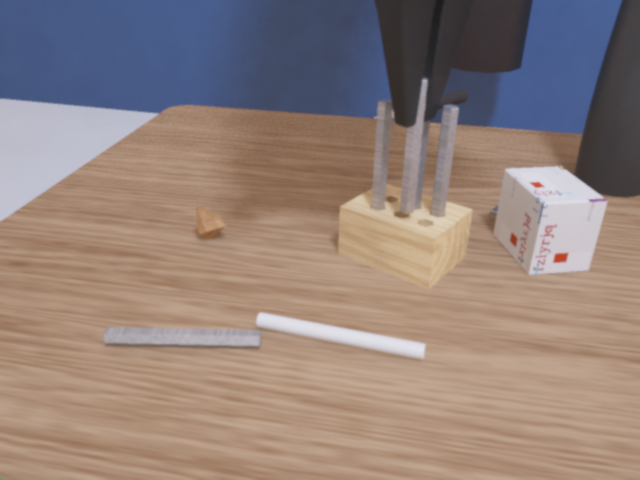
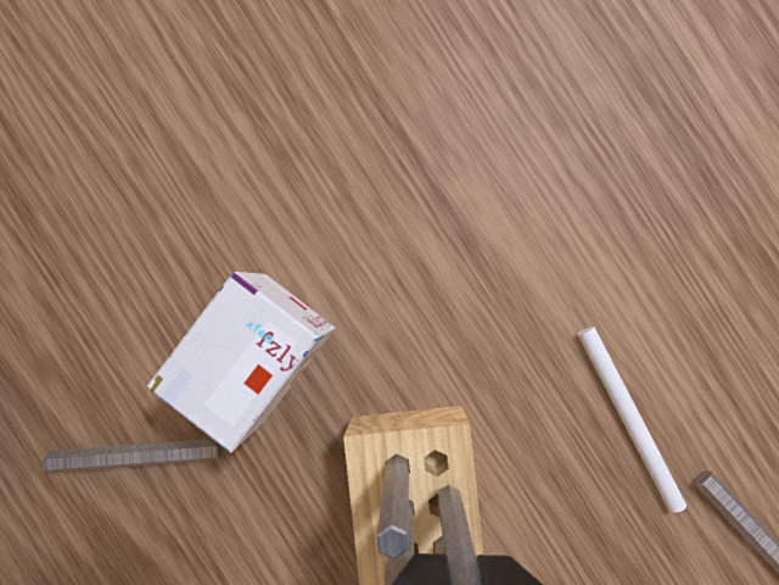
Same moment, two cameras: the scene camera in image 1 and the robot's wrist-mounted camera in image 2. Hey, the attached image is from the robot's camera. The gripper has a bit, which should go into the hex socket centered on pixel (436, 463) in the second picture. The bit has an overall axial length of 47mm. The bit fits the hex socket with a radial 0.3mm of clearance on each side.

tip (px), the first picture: (406, 210)
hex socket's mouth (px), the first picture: (425, 222)
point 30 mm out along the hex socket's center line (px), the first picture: (434, 143)
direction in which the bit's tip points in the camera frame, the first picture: [-0.02, 0.88, 0.48]
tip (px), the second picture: (448, 496)
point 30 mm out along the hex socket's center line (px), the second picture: (443, 513)
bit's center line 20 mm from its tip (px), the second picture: (455, 533)
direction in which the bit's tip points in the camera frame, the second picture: [0.02, -0.01, 1.00]
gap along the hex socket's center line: 0.0034 m
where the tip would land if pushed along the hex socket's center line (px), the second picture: (447, 491)
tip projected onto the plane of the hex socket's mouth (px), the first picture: (406, 219)
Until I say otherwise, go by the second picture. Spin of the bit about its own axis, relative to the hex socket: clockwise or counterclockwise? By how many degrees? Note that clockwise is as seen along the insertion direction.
7° clockwise
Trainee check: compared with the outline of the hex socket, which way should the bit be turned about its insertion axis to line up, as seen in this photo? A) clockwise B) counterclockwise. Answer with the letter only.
B
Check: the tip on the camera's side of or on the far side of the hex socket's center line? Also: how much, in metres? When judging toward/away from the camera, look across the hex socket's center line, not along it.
0.0070 m to the far side
